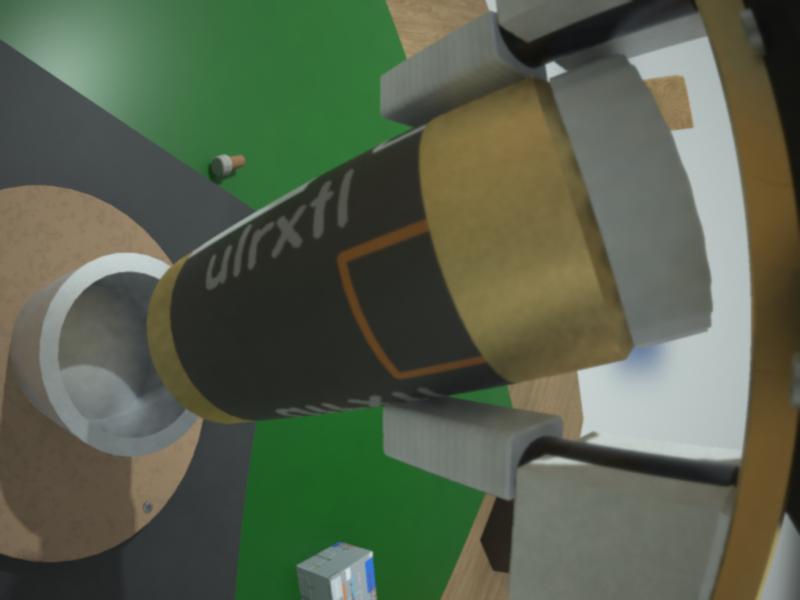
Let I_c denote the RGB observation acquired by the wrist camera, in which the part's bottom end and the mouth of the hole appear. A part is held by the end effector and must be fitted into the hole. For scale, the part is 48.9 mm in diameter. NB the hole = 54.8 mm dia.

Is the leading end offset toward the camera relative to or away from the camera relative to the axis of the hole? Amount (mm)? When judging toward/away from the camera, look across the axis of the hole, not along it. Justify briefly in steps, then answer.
Leading end at (220, 337), hole at (135, 355)
Gap along the axis ≈ 35.4 mm
Pushed straight in, it lands at (164, 338)
Its miss has a component of 29.8 px away from the camera
Scale that way ≈ 2.56 px/mm
Offset = 29.8 / 2.56 = 11.6 mm
=> Away, 11.6 mm

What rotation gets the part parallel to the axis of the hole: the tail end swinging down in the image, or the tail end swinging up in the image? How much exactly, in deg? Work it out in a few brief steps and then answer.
Leading end at (220, 337)
50 mm back along its center line: (355, 290)
If it were straight, that would be at (359, 331)
The difference has a component of 40.8 px up in the image
At about 4.79 px/mm, that's 40.8 / 4.79 = 8.5 mm
Its tail end leans asin(8.5 / 50) = 10° that way, so its leading end points down in the image
=> Down, 10°

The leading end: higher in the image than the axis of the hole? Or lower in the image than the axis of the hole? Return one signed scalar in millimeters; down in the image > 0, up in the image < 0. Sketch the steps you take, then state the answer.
Leading end at (220, 337), hole at (135, 355)
Gap along the axis ≈ 35.4 mm
Pushed straight in, it lands at (164, 338)
Its miss has a component of 16.5 px up in the image
Scale that way ≈ 3.0 px/mm
Offset = 16.5 / 3.0 = 5.5 mm
=> -5.5

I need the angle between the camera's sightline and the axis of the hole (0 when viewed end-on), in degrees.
23°
